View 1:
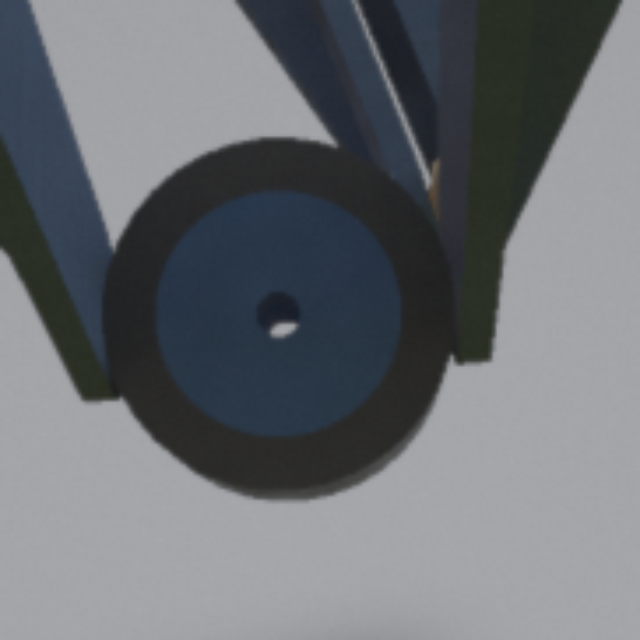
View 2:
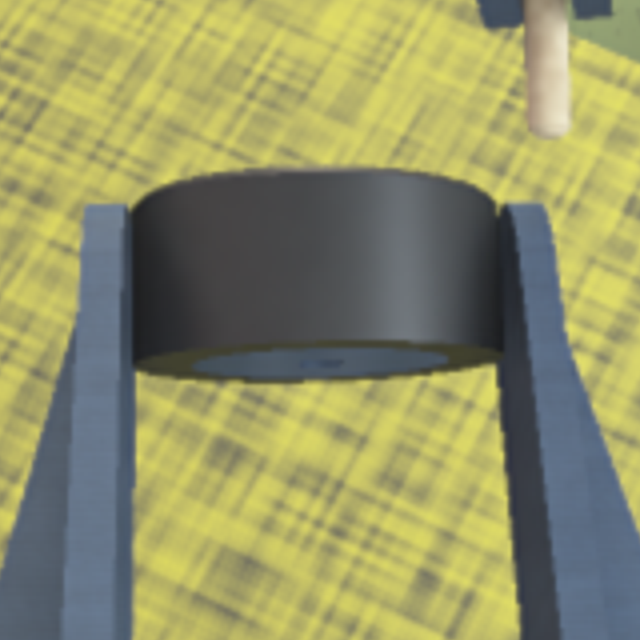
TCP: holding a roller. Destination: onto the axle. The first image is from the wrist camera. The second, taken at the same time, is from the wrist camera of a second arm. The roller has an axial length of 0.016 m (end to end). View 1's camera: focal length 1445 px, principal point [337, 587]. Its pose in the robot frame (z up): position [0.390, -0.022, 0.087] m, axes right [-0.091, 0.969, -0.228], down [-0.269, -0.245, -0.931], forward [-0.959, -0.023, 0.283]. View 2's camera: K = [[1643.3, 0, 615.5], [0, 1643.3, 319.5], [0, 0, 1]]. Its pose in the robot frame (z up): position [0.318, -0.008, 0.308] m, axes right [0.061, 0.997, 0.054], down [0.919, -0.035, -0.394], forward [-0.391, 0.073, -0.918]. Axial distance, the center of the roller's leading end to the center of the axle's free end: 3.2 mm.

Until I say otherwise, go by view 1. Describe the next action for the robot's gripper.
Swing the roller's tail end 2° down in the image, pivoting on its leading end. Move the roller 18.5 mm right and 20.1 mm up in the image. Then slide it straight on.

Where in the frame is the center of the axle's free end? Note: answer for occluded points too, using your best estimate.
[450, 169]

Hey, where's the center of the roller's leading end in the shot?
[287, 342]

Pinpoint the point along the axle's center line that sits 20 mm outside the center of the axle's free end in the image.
[463, 117]

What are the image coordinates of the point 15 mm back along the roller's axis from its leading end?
[278, 315]

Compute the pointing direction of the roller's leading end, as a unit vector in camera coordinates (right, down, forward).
[0.02, 0.01, 1.00]

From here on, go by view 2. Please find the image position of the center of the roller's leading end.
[317, 204]

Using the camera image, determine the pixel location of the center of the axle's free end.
[549, 136]

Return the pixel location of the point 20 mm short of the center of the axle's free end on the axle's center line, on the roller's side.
[557, 352]

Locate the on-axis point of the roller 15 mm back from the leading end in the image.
[321, 353]

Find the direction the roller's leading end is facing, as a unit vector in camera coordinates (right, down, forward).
[-0.05, -0.99, 0.13]

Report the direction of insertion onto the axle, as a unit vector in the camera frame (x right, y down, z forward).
[-0.04, -0.99, 0.09]

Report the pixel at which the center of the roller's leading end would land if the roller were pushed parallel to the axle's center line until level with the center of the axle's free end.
[317, 173]

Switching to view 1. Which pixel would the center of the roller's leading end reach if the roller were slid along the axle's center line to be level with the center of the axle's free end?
[288, 346]
